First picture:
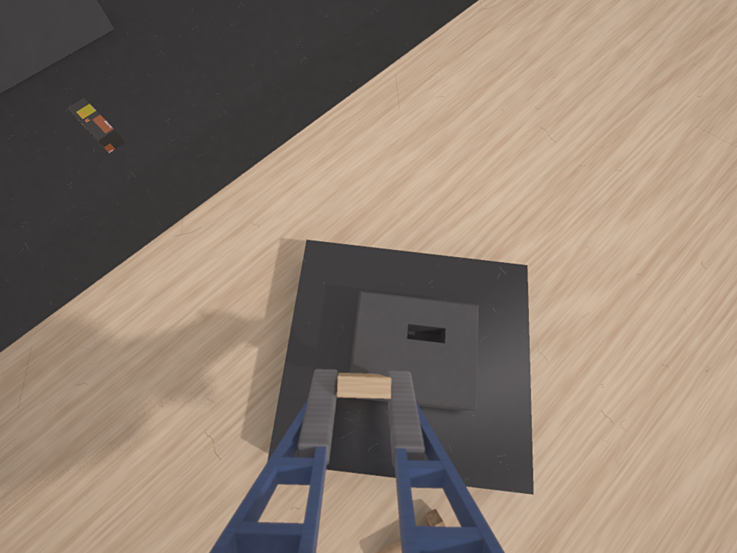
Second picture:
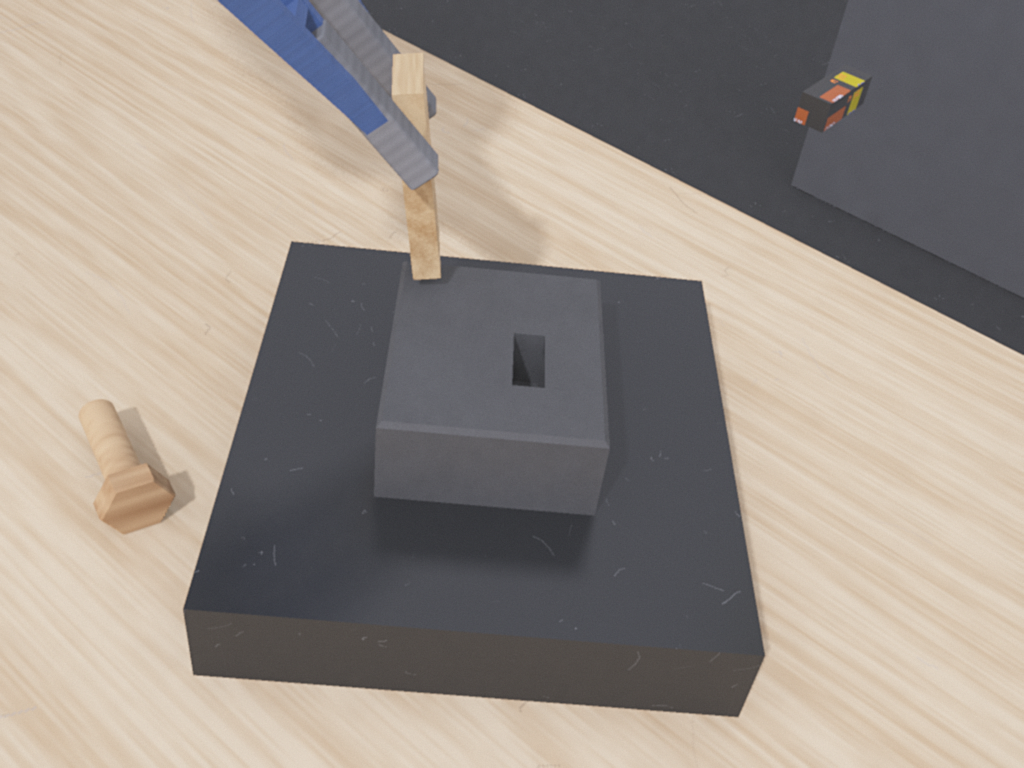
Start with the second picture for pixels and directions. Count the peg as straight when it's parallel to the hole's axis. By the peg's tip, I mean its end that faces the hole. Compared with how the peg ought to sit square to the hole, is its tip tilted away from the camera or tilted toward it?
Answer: Away from the camera

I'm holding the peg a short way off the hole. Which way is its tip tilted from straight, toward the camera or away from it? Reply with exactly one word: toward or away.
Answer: away

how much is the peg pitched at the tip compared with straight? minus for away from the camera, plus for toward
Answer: -2°

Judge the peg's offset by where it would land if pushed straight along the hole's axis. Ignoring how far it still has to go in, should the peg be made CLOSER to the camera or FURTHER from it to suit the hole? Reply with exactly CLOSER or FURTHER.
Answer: CLOSER

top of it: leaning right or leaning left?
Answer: left

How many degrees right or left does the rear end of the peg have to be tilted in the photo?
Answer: 7° right.

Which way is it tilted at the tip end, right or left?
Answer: right

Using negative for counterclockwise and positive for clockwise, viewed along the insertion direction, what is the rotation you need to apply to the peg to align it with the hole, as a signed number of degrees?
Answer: +5°

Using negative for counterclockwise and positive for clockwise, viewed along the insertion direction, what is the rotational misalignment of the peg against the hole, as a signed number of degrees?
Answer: -5°

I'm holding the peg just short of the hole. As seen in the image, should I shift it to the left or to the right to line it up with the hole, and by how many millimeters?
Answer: To the right, 28.8 mm

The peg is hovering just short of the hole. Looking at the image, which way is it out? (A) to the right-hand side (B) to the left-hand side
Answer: B
